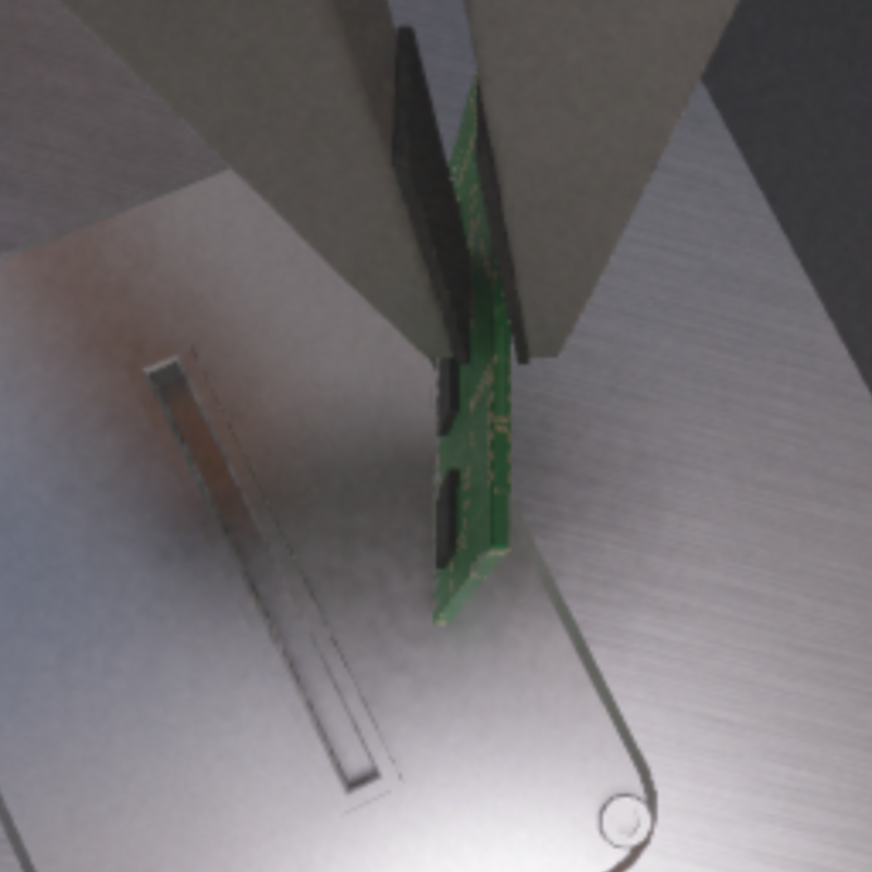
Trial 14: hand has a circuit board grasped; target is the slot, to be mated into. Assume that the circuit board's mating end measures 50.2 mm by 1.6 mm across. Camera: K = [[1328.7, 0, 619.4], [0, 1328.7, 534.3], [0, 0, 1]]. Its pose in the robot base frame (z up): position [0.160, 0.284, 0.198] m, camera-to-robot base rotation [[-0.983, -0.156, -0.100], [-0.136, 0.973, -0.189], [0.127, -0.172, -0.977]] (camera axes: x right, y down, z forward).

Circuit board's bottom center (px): (443, 403)
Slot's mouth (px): (260, 570)
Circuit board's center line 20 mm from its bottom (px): (471, 336)
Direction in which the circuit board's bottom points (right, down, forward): [-0.26, 0.24, 0.94]
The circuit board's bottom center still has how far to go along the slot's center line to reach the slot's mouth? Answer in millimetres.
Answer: Unclear when looking along the axis: roughly 0 to 14 mm. A side view would settle it.
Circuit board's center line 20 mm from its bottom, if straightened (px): (442, 348)
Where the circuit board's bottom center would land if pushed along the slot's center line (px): (443, 414)
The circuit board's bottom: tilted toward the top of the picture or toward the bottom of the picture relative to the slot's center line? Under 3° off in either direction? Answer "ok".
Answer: Down
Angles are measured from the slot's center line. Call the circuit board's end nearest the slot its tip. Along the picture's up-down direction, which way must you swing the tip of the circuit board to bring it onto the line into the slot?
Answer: Upward
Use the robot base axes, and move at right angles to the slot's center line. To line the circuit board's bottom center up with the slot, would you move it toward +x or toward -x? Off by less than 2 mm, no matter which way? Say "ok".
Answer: +x
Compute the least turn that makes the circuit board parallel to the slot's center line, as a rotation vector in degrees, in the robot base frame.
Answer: [-5, 7, 0]
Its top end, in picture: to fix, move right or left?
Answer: left
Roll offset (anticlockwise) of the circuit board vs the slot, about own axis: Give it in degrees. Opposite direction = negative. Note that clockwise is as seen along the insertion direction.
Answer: -27
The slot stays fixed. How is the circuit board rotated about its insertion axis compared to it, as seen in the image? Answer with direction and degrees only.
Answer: clockwise 27 degrees
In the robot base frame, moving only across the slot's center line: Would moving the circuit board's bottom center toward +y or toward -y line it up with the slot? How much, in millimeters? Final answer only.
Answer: 21 mm +y
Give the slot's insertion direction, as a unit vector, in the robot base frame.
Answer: [0.00, 0.00, -1.00]
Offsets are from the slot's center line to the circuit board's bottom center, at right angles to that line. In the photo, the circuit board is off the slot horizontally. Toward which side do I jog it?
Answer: The left side
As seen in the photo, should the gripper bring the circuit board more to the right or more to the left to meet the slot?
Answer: It should bring it more to the left.
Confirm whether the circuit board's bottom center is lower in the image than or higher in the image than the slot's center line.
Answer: Higher
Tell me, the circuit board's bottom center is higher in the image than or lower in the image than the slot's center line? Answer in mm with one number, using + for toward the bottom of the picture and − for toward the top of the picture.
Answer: -19
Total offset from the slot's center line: 27 mm
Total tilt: 9°
